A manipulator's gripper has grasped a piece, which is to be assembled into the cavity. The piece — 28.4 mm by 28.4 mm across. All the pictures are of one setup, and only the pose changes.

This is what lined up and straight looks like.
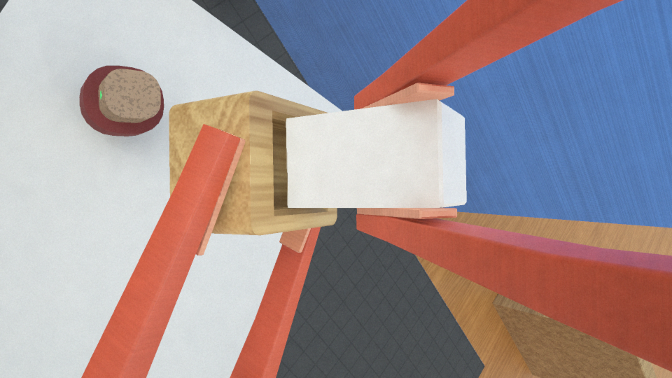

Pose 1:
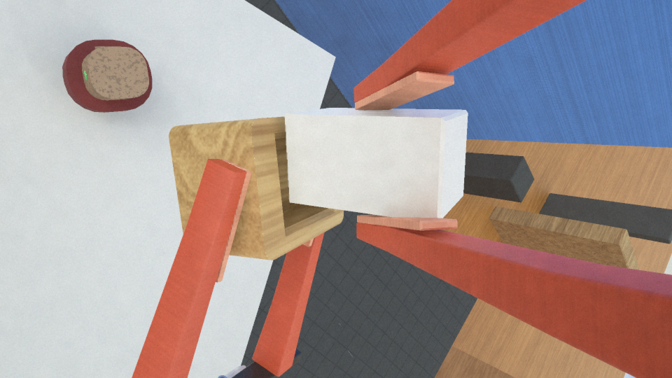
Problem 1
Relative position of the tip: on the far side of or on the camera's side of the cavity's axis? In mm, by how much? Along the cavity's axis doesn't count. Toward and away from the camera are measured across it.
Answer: camera's side, 1 mm
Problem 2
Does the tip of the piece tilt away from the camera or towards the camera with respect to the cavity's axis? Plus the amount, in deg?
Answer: towards, 1°
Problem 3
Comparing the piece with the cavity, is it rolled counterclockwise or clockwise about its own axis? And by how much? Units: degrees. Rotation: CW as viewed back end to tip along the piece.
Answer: counterclockwise, 2°
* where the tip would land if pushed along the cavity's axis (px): [305, 152]

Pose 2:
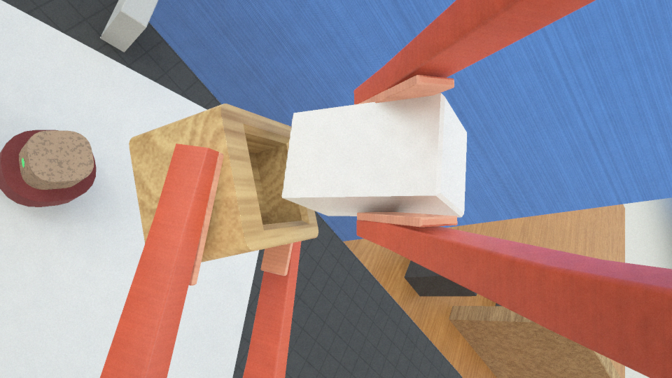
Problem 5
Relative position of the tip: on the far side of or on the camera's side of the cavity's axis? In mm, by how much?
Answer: far side, 6 mm
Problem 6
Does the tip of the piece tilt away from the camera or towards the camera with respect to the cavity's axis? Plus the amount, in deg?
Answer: away, 11°
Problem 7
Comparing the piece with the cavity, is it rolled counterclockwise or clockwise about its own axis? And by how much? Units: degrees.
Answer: clockwise, 14°
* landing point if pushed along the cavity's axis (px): [286, 173]

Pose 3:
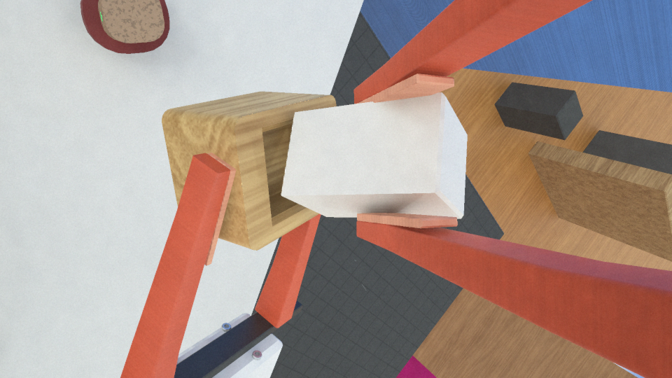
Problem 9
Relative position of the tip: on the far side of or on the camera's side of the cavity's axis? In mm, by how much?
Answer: 0 mm
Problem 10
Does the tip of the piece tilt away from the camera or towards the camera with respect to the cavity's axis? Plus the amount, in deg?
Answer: towards, 3°
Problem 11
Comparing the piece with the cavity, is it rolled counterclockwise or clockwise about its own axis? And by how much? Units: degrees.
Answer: clockwise, 35°
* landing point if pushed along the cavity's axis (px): [301, 166]

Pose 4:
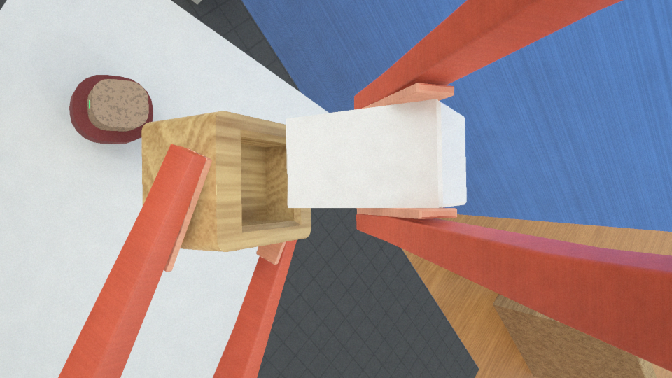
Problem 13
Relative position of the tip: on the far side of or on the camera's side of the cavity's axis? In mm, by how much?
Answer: far side, 3 mm
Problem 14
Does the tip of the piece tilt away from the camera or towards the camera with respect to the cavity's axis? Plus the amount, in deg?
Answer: 0°
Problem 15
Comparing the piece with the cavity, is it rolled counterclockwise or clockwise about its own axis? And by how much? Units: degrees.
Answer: 0°
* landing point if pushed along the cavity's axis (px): [278, 167]

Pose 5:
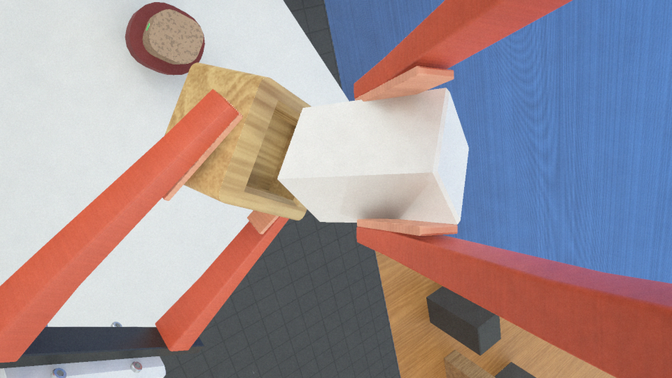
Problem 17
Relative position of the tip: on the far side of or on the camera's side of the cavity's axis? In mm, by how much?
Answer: camera's side, 6 mm
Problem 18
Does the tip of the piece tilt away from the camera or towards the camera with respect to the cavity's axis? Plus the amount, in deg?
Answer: 0°
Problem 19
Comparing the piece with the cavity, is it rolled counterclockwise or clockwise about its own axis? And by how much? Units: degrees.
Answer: clockwise, 20°
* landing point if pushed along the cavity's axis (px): [279, 156]

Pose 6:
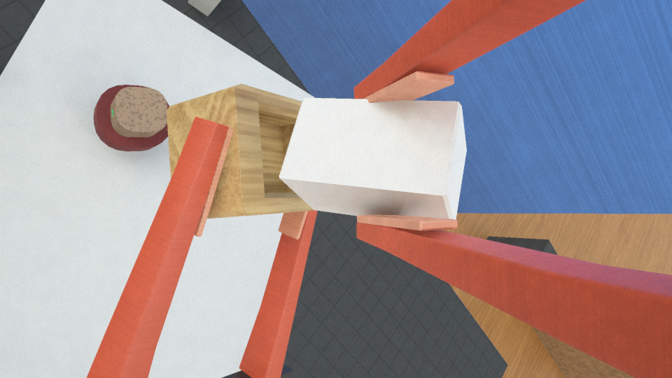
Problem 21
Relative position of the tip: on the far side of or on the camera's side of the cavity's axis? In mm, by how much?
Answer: camera's side, 10 mm
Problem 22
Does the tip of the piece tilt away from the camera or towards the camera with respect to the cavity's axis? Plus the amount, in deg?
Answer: towards, 7°
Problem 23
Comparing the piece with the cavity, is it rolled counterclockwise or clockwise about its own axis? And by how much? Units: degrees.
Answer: clockwise, 23°
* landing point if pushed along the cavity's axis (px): [275, 162]
